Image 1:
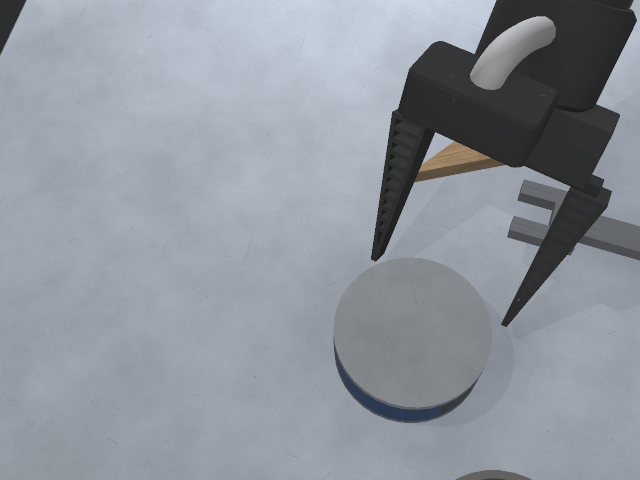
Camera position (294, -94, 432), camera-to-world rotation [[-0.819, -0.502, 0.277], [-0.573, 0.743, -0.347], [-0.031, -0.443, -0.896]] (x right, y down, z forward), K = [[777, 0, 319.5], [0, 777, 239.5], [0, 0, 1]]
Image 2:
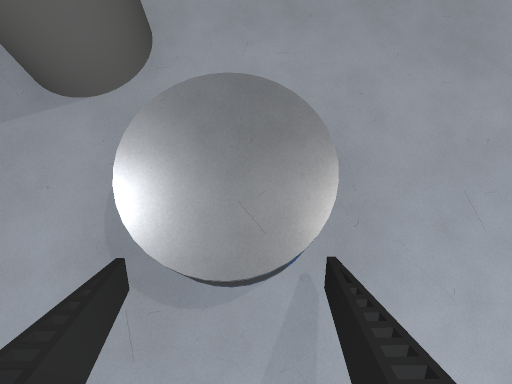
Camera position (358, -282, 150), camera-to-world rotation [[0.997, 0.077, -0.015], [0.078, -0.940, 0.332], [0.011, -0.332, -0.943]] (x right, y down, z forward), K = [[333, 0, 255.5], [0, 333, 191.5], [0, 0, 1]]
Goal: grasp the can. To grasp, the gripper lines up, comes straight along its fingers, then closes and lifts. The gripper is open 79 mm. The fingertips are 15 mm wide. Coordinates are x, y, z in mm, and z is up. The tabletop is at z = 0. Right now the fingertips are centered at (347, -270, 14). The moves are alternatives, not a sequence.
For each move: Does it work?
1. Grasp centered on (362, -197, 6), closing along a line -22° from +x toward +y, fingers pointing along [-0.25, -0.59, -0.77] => No.
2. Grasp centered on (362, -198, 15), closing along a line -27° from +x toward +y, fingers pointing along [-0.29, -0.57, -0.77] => No.
